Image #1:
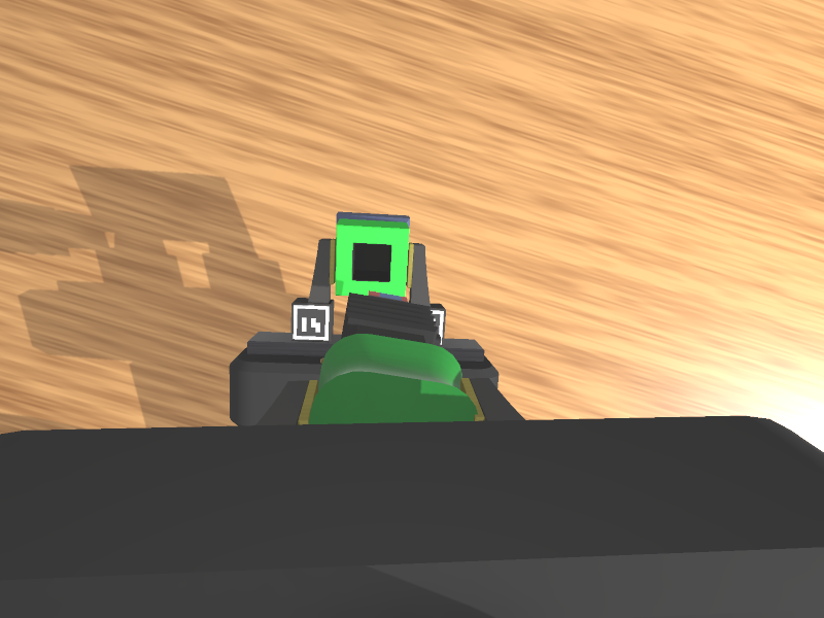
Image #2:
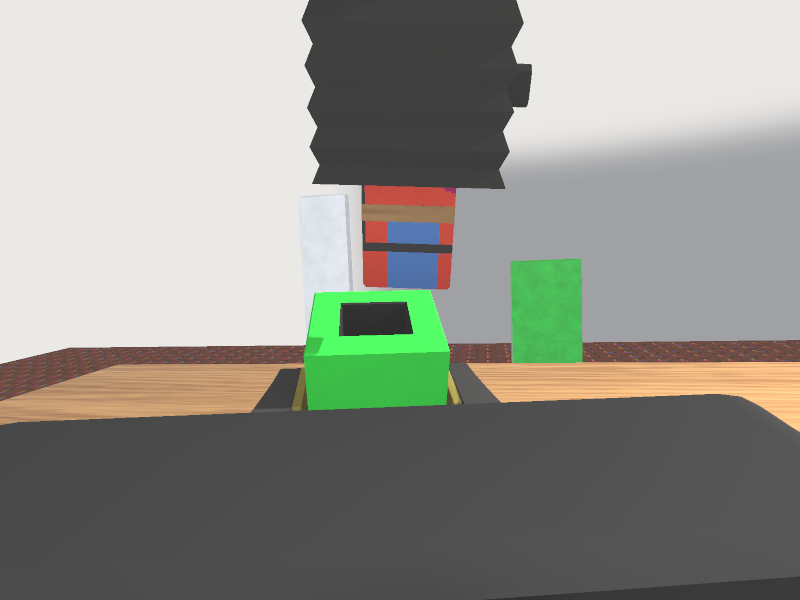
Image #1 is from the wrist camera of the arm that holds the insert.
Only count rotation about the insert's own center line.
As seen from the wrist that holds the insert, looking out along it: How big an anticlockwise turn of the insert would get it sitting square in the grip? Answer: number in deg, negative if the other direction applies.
+10
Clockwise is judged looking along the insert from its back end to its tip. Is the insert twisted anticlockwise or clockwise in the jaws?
clockwise
